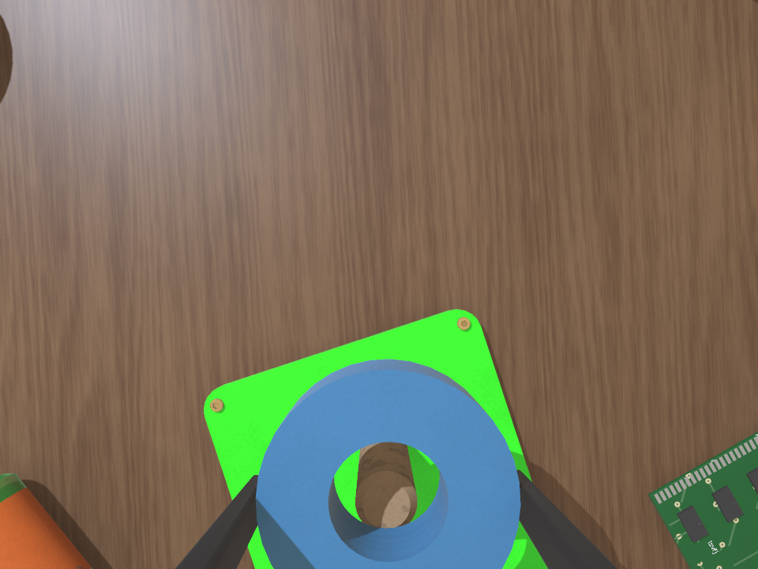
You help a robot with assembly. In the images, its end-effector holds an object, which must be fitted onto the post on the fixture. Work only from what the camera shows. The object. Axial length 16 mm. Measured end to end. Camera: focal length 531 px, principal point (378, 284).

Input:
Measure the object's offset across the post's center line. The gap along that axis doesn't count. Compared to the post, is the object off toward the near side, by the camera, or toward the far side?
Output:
Toward the near side, 7.7 mm.

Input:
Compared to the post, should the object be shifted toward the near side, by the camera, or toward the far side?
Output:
Toward the far side, 7.7 mm.

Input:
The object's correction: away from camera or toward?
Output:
Away from the camera.
